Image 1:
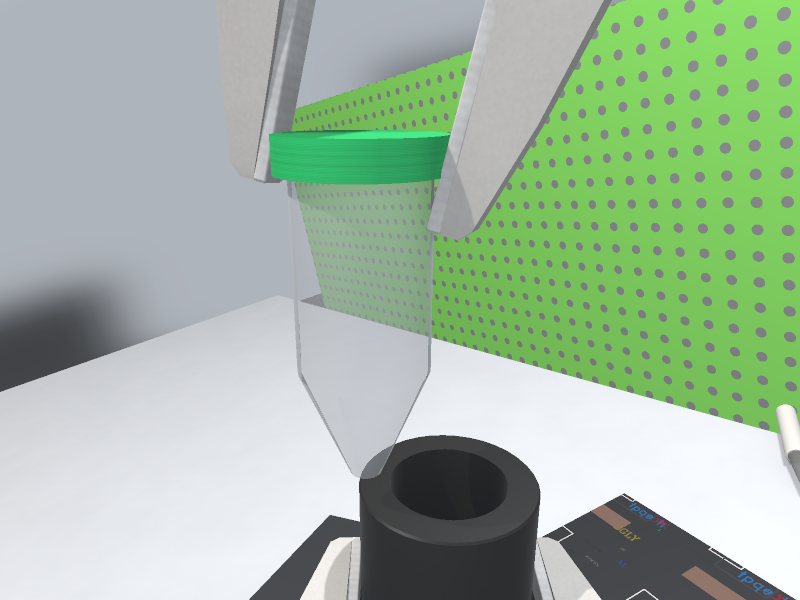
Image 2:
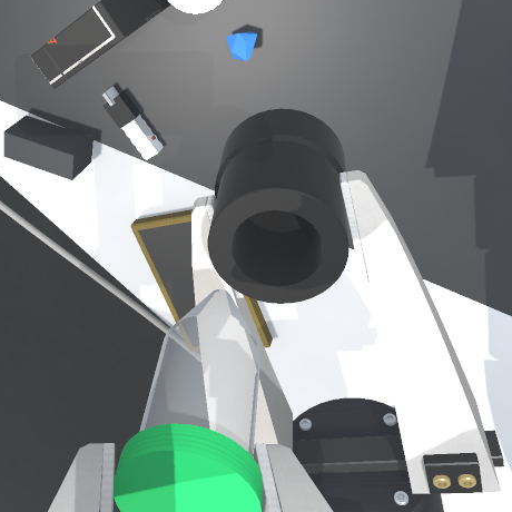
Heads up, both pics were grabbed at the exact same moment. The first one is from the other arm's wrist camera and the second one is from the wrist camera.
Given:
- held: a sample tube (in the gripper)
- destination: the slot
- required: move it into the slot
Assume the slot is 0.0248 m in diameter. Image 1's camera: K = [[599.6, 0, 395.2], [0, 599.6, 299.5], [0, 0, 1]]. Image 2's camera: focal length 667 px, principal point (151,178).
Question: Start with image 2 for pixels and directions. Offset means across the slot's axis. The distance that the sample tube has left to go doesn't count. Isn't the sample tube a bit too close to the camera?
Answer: No

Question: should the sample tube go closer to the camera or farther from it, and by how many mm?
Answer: closer to the camera, 12.9 mm

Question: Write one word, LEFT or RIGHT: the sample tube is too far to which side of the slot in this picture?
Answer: LEFT
